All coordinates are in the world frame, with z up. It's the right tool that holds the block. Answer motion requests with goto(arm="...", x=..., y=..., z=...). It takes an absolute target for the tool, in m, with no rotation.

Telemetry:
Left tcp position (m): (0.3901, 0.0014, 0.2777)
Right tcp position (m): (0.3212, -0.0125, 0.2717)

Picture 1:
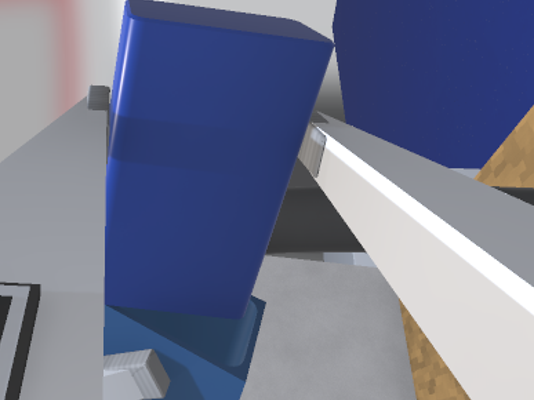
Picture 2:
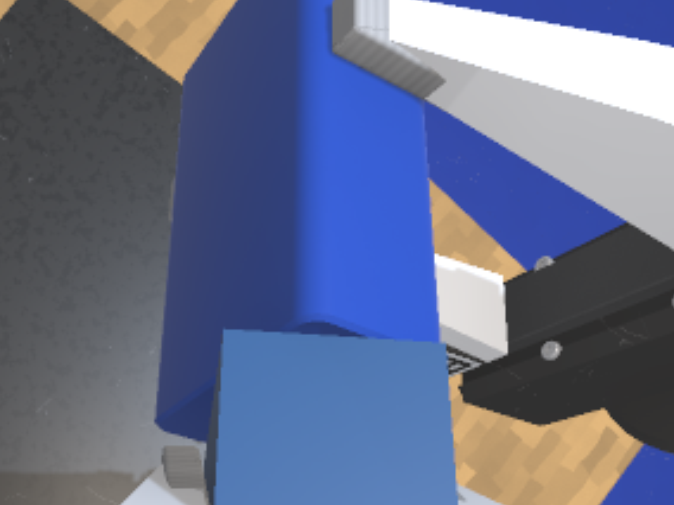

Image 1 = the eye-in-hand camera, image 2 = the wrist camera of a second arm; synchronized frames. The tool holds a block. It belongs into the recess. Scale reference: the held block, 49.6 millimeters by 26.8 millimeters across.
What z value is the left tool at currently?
0.2777 m

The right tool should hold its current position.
goto(arm="right", x=0.3212, y=-0.0125, z=0.2717)
